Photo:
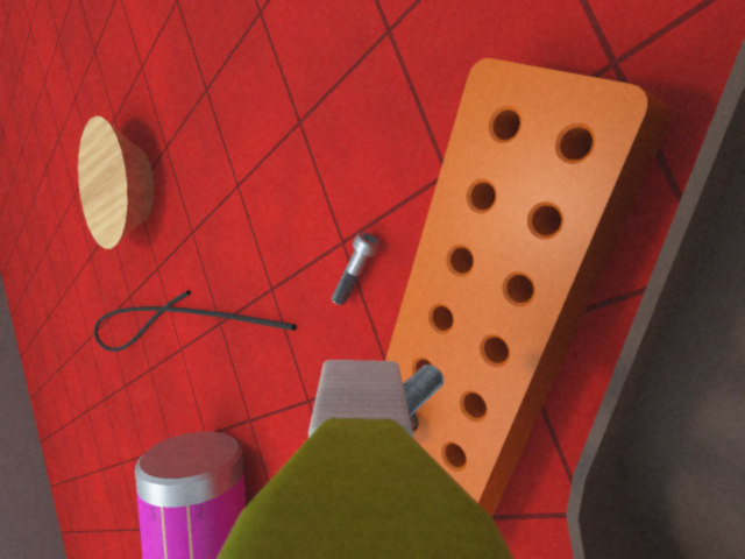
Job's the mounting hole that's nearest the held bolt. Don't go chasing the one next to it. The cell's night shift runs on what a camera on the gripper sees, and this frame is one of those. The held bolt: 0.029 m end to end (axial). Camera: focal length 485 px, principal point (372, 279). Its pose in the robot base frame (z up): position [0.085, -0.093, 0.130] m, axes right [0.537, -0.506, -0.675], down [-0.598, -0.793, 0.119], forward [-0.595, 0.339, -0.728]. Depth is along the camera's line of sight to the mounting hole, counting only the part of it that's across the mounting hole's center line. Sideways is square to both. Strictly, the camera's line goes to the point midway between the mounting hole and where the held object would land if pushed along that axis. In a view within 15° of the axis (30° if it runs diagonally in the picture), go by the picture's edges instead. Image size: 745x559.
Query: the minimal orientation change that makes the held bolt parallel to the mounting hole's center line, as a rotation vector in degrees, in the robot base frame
[-11, 7, 0]
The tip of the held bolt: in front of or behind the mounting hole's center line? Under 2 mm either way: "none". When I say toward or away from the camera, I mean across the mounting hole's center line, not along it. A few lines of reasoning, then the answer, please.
Tip at (432, 376), mounting hole at (494, 350)
Gap along the axis ≈ 27.0 mm
Pushed straight in, it lands at (494, 348)
Its miss has a component of 1.2 px toward the viewer
Scale that way ≈ 3.36 px/mm
Offset = 1.2 / 3.36 = 0.4 mm
So: none
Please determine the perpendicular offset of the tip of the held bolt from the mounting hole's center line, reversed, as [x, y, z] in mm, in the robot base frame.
[-0.5, -0.6, 0.0]
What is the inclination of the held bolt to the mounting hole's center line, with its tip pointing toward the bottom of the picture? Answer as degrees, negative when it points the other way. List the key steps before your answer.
Tip at (432, 376)
10 mm back along its center line: (406, 400)
If it were straight, that would be at (403, 389)
The difference has a component of 10.8 px toward the bottom of the picture
At about 5.15 px/mm, that's 10.8 / 5.15 = 2.1 mm
Its tail end leans asin(2.1 / 10) = 12° that way, so its tip points toward the top of the picture
So: -12
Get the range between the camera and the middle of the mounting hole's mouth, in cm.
12.9 cm
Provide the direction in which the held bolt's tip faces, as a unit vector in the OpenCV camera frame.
[0.62, -0.34, 0.71]
